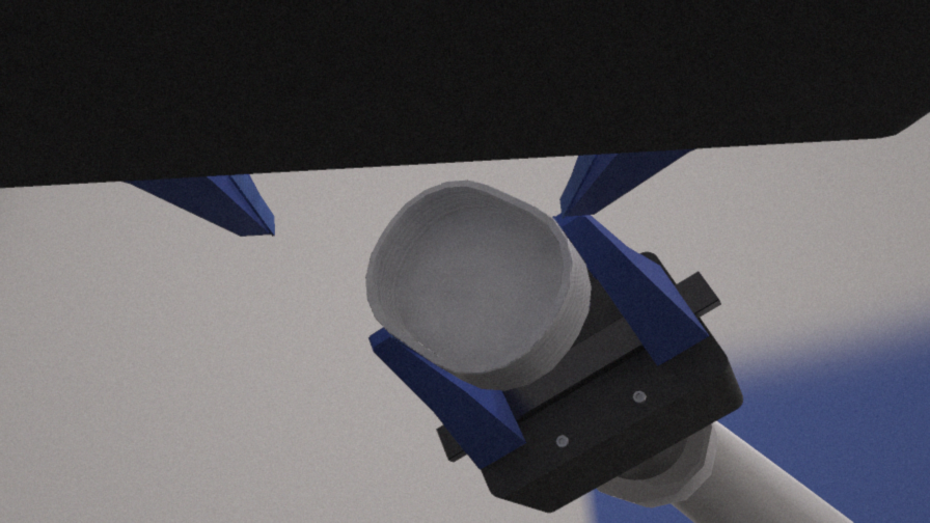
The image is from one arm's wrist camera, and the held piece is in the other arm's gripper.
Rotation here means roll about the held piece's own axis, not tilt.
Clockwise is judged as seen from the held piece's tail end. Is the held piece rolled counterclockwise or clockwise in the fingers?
Clockwise

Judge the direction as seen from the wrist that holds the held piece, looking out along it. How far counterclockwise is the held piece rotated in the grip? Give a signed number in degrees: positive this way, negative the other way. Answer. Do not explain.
-29

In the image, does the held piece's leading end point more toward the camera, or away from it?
Toward

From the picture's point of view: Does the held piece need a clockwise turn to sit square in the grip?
Yes
